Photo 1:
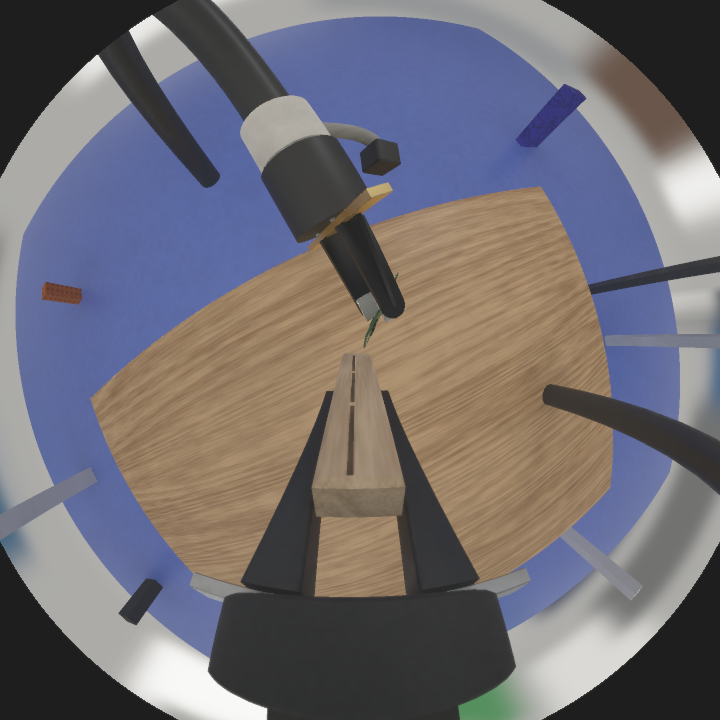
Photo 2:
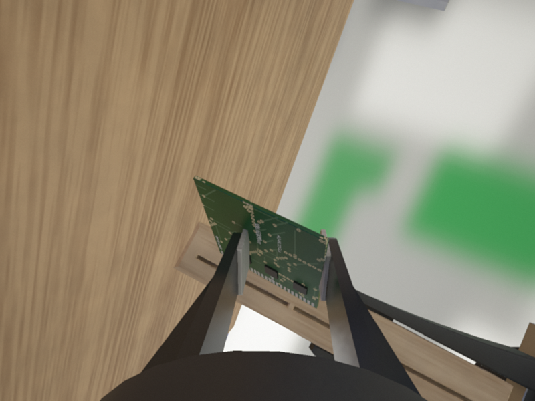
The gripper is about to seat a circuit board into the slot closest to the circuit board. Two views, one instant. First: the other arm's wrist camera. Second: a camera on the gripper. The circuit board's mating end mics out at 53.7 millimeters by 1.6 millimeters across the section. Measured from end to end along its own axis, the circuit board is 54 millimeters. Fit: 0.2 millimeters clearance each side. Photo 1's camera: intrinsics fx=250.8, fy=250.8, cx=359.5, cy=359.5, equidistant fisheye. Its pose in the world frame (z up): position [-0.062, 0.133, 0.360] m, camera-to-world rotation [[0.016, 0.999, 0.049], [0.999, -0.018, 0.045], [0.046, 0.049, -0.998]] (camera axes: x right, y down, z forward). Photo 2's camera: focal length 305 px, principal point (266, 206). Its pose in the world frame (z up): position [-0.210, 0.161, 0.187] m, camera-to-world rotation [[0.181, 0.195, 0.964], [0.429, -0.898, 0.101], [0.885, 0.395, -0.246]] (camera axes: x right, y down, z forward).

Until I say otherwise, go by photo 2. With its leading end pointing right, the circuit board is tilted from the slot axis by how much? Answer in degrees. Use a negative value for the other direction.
3

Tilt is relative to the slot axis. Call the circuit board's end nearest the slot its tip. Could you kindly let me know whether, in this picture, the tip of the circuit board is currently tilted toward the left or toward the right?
The tip is tilted toward the right.

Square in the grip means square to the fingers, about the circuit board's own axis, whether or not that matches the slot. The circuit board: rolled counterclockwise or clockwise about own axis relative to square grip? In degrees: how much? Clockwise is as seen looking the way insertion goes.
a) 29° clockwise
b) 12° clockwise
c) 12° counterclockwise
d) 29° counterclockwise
a

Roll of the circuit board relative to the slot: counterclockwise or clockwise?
clockwise

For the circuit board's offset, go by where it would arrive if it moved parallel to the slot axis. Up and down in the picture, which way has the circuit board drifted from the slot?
Up

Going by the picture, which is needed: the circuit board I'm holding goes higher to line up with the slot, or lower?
lower

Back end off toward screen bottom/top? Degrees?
Toward screen top, 32°

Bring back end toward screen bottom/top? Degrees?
Toward screen bottom, 32°
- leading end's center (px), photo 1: (364, 343)
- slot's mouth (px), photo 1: (353, 361)
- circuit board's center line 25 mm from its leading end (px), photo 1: (378, 315)
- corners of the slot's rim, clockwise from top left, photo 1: (353, 354), (355, 354), (354, 370), (352, 370)
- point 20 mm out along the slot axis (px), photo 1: (353, 338)
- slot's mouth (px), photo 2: (241, 280)
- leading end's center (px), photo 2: (265, 277)
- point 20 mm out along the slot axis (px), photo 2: (237, 285)
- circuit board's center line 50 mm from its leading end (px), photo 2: (255, 212)
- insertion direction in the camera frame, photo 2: [0.01, 0.12, 0.99]
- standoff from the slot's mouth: 17 mm
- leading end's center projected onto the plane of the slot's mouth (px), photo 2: (266, 274)
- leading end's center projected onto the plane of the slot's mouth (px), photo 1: (364, 364)

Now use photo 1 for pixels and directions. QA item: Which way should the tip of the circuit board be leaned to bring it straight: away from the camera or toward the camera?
The tip should be leaned 20° away from the camera.

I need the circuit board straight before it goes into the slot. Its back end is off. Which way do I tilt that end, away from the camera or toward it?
Toward the camera.
